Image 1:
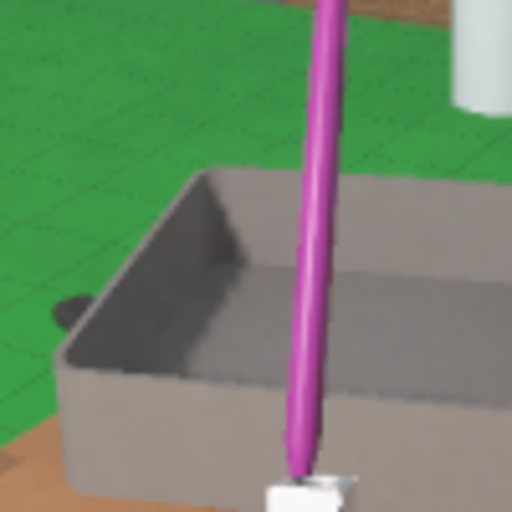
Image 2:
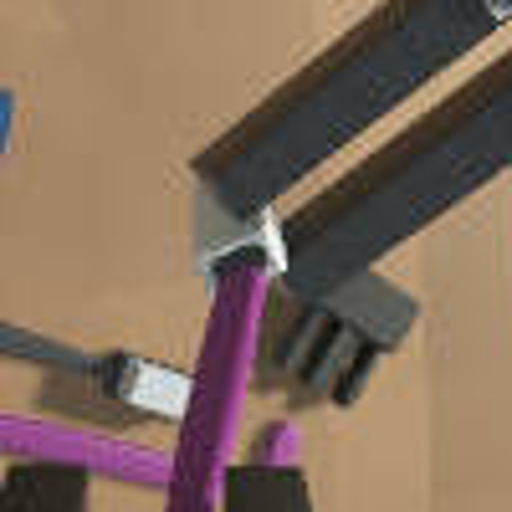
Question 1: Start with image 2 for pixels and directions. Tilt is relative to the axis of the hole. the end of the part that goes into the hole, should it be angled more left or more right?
left
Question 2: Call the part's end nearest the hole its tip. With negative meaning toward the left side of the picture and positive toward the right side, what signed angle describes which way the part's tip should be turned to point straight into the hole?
-6.7°
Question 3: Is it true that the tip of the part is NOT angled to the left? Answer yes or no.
yes
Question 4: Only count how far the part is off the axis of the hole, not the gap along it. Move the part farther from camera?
No
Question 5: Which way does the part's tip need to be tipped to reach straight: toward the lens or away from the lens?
Away from the lens, by 2.5°.
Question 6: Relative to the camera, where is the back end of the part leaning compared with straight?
Away from the camera
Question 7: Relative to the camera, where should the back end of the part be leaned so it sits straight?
Toward the camera
